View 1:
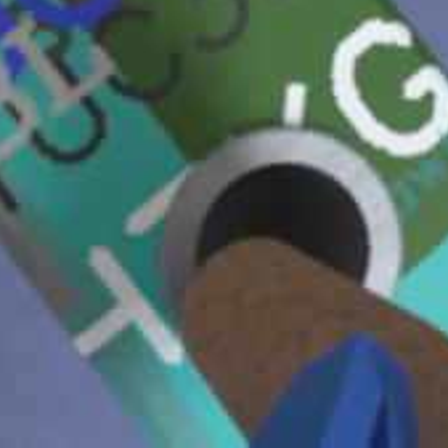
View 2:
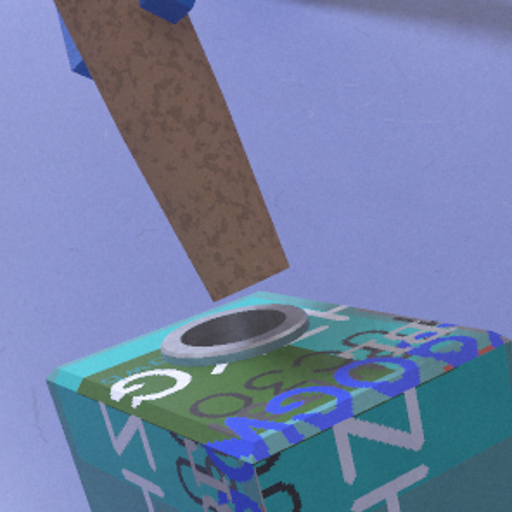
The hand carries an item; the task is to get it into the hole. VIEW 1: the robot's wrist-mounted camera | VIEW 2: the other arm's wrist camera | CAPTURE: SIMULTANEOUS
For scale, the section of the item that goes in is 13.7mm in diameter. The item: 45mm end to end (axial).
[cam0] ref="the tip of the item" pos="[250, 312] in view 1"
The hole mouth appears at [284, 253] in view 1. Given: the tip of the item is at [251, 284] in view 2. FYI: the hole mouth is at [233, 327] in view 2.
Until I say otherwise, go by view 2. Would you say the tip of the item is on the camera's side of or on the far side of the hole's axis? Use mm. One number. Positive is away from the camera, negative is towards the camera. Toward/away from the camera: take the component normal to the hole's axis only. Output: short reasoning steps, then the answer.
Leading end at [251, 284], hole at [233, 327]
Gap along the axis ≈ 4.1 mm
Pushed straight in, it lands at [259, 314]
Its miss has a component of 6.6 px away from the camera
Scale that way ≈ 2.02 px/mm
Offset = 6.6 / 2.02 = 3.3 mm
So: 3.3

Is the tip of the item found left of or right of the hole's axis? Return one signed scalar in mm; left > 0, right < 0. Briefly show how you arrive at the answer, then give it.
Leading end at [251, 284], hole at [233, 327]
Gap along the axis ≈ 4.1 mm
Pushed straight in, it lands at [259, 314]
Its miss has a component of 28.0 px right
Scale that way ≈ 7.65 px/mm
Offset = 28.0 / 7.65 = 3.7 mm
So: -3.7

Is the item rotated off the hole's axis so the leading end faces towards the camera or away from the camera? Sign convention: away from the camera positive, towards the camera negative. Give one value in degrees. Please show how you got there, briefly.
If it were straight, the item would be seen about 77° from end-on
It's seen about 89° from end-on
Its rear end leans 89 - 77 = 12° away from the camera, so its leading end points towards the camera
So: -12

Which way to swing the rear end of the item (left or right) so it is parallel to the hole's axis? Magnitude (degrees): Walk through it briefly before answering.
Leading end at [251, 284]
30 mm back along its center line: [146, 59]
If it were straight, that would be at [192, 38]
The difference has a component of 50.8 px left
At about 8.32 px/mm, that's 50.8 / 8.32 = 6.1 mm
Its rear end leans asin(6.1 / 30) = 12° that way, so its leading end points right
So: Right, 12°
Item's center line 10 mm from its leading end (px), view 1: [298, 355]
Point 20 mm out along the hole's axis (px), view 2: [193, 170]
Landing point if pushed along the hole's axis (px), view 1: [244, 305]

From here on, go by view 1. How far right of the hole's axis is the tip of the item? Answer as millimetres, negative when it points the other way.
-3.0

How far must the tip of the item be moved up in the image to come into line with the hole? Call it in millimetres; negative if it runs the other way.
3.8
